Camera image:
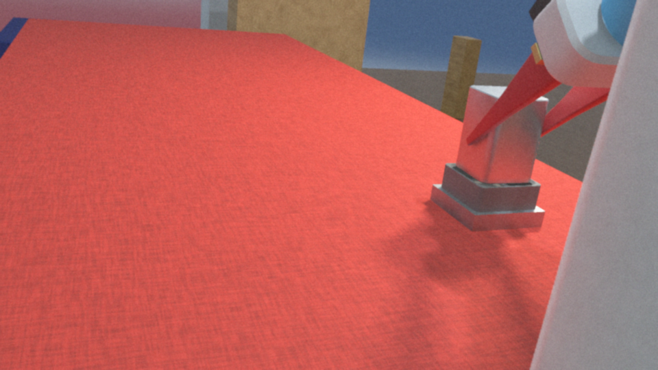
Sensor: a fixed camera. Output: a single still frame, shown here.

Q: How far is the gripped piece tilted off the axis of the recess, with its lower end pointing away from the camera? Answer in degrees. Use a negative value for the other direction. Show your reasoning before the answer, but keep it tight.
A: If it were straight, the gripped piece would be seen about 73° from end-on
It's seen about 73° from end-on
Its top leans 73 - 73 = 0°
Answer: 0
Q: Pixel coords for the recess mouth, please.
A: (491, 173)
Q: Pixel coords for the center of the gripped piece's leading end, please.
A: (492, 173)
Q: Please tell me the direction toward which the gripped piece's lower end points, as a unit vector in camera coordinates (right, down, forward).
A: [-0.10, 0.93, 0.34]
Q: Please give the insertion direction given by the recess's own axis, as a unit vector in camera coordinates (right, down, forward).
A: [-0.10, 0.93, 0.34]
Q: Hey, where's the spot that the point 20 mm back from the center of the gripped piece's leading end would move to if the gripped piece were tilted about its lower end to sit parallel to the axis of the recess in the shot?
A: (496, 151)
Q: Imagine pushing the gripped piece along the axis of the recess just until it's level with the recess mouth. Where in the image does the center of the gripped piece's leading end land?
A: (491, 173)
